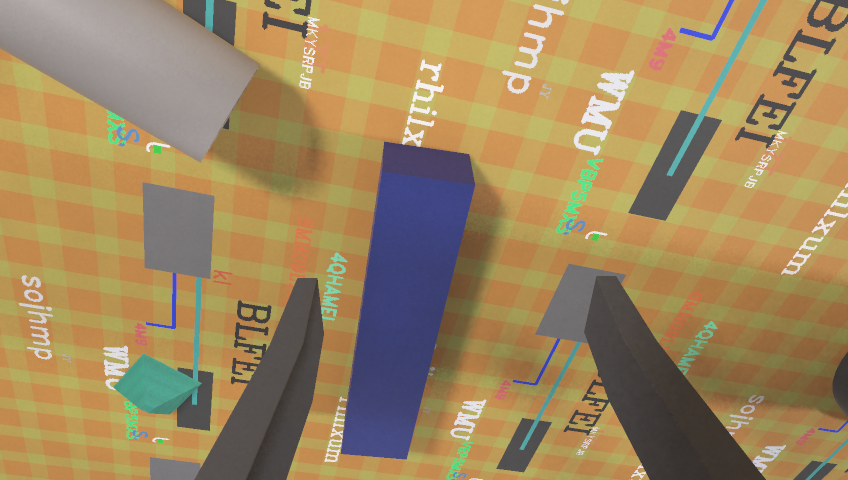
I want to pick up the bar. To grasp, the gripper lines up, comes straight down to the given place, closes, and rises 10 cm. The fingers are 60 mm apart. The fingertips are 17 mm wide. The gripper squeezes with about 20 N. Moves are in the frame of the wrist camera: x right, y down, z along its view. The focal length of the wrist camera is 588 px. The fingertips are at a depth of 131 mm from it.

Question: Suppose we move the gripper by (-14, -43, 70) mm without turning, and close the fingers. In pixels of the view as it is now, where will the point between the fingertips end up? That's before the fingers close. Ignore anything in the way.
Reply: (405, 157)

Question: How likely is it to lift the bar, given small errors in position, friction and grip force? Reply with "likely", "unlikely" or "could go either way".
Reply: likely
